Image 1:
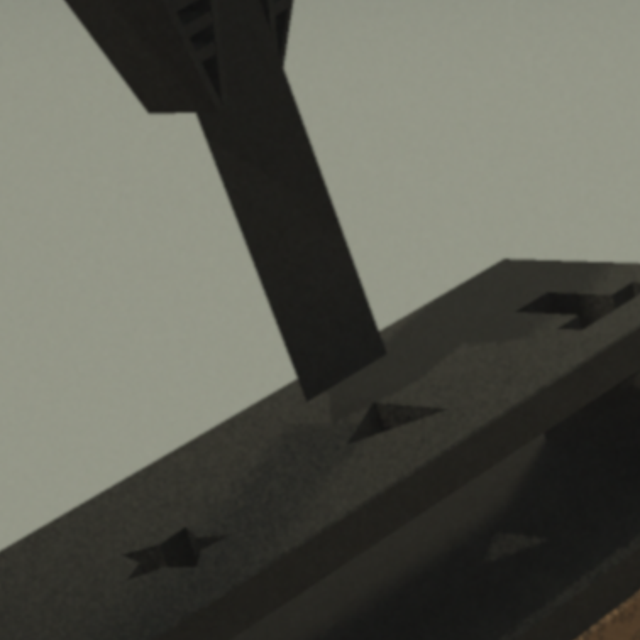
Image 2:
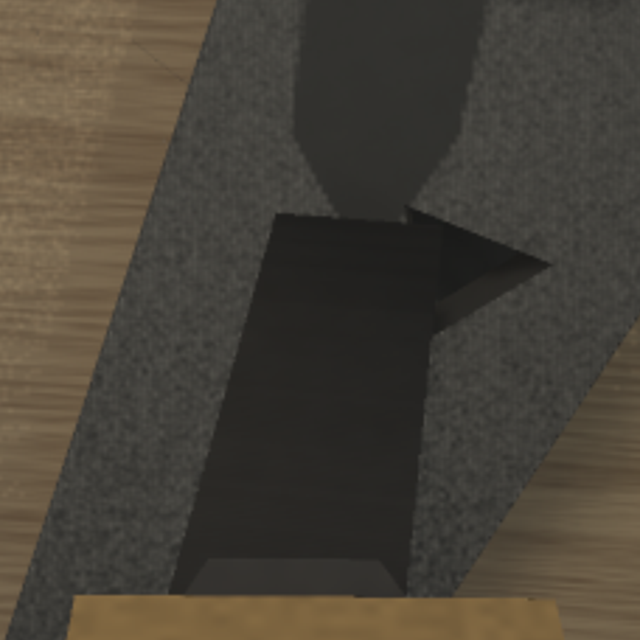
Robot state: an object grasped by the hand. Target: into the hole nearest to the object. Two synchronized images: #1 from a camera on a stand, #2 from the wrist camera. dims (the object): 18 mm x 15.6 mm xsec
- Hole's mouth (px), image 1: (389, 418)
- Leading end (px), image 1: (330, 373)
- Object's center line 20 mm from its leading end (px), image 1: (291, 270)
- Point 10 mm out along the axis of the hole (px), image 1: (373, 364)
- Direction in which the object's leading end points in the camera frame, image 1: [0.28, 0.84, 0.47]
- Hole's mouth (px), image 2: (459, 272)
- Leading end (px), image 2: (357, 259)
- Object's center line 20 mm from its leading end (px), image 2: (335, 374)
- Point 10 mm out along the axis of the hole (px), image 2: (458, 318)
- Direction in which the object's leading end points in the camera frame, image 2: [0.14, -0.68, 0.72]
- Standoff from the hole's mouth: 7.3 mm
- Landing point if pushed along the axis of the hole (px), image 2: (361, 228)
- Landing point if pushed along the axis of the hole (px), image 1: (342, 411)
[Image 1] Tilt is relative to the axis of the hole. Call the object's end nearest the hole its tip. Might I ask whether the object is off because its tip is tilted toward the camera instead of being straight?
No
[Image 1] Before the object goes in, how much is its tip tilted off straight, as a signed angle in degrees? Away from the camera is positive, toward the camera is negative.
+3°
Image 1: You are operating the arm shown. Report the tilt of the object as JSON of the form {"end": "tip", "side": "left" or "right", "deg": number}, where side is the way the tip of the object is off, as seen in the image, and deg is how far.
{"end": "tip", "side": "right", "deg": 4}
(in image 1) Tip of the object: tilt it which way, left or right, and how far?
4° to the left
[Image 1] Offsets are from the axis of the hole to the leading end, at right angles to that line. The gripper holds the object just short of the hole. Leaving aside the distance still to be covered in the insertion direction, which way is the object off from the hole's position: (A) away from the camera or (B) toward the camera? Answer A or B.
A
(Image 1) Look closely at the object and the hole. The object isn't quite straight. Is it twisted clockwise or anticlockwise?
anticlockwise
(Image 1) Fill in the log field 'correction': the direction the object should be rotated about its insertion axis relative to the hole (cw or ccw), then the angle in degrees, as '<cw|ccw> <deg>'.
cw 20
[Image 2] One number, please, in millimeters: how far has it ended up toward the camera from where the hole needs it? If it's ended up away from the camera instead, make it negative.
+4.9 mm
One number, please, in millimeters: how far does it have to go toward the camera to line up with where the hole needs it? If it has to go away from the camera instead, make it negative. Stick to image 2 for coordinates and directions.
-4.9 mm
